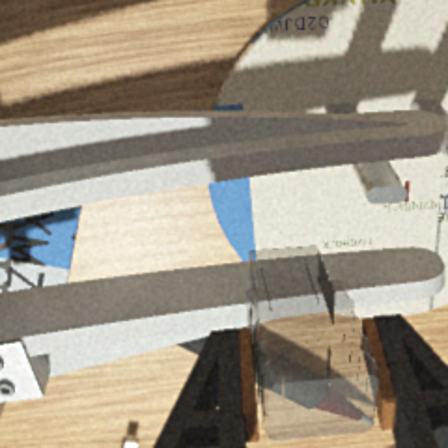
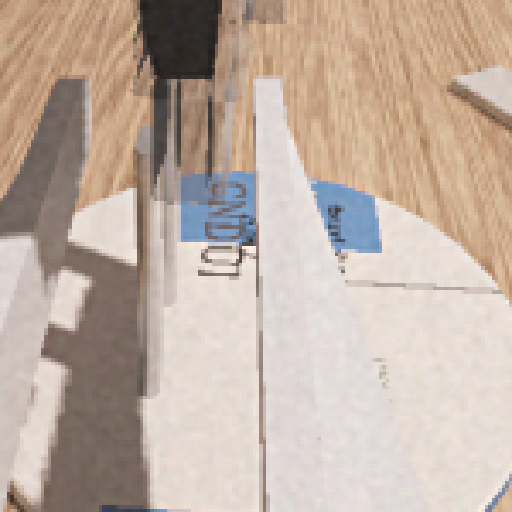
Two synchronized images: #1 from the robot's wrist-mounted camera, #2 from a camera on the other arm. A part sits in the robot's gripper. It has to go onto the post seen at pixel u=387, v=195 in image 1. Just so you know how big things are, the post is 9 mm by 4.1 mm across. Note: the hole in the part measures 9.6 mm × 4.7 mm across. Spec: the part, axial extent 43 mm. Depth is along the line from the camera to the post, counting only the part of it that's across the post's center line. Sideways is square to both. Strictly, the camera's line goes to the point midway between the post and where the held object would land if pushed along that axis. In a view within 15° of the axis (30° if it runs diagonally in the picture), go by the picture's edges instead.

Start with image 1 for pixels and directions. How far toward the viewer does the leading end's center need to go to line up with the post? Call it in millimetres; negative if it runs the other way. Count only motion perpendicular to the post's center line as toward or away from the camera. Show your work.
Image 1: leading end at (283, 266), post at (387, 195)
Image 2: leading end at (193, 176), post at (148, 138)
Let g be the gap along the axis, d the offset away from image 1's camera, and s the offset to the right in image 1
s ≈ -25.9 mm
In image 1 it looks 3.4 mm out along the axis: 0.51 g + 0.85 d + 0.14 s = 3.4
In image 2 it looks -5.4 mm out along the axis: 0.85 g + 0.07 d + 0.51 s = -5.4
Solving: g = 8.9 mm, d = 2.9 mm
So: 2.9
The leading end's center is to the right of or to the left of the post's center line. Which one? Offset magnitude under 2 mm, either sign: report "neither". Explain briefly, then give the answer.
Leading end at (283, 266), post at (387, 195)
Gap along the axis ≈ 9.1 mm
Pushed straight on, it lands at (278, 244)
Its miss has a component of 119.1 px to the left
Scale that way ≈ 4.61 px/mm
Offset = 119.1 / 4.61 = 25.8 mm
So: left
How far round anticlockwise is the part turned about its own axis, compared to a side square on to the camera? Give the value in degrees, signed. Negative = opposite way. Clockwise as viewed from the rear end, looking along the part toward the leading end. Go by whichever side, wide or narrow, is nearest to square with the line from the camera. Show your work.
Across its leading end, its midline runs from (248, 269) to (317, 264)
Square to the camera, that would run from (250, 276) to (317, 257)
So it's rolled about 13° clockwise
So: -13
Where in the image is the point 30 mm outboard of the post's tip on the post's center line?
(426, 271)
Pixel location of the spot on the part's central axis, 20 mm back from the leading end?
(299, 324)
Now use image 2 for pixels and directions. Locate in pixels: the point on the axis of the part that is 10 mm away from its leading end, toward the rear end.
(194, 112)
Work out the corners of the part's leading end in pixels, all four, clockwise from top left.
(168, 148), (232, 152), (222, 207), (150, 202)
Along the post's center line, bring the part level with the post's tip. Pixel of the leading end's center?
(193, 229)
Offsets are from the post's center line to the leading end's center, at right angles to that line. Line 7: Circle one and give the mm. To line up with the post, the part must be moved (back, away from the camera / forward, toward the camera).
Back, away from the camera, 25.1 mm
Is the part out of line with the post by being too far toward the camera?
Yes
